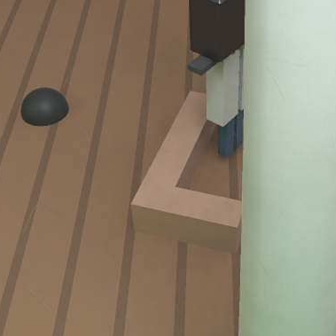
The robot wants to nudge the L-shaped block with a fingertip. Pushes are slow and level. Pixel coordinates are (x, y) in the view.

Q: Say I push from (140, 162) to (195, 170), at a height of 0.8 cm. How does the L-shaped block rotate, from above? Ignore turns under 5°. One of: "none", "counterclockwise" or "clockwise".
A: clockwise
